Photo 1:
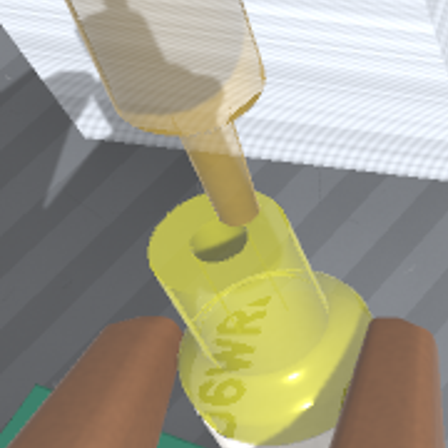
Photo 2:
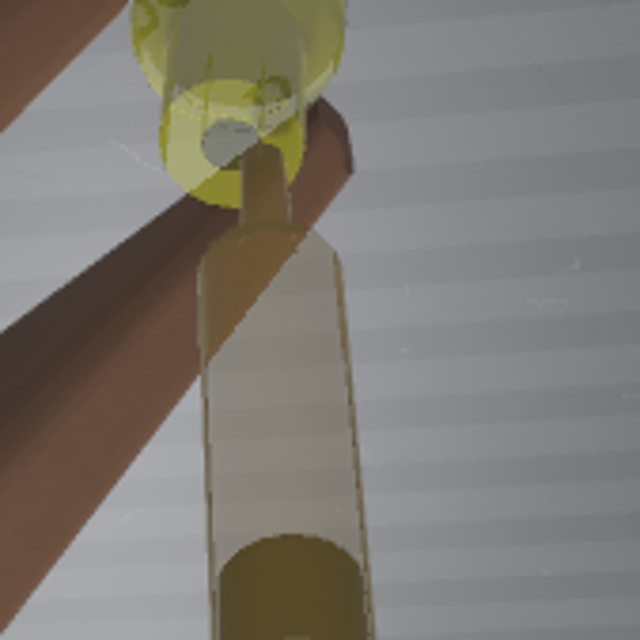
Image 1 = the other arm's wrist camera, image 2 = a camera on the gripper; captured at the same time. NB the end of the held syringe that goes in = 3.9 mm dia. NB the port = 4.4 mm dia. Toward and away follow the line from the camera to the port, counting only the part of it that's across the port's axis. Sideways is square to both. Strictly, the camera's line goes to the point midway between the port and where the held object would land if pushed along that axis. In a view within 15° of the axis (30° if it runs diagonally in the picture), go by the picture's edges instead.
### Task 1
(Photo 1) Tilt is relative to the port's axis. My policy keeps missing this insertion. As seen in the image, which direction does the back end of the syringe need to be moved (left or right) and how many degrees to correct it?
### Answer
Left, 4 degrees

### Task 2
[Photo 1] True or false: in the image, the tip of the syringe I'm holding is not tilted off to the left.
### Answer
False

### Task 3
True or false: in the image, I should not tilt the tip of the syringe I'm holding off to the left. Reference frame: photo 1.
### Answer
True

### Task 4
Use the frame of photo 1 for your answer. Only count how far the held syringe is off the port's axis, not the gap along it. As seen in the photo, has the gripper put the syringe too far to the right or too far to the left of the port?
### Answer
It has put it too far to the right.
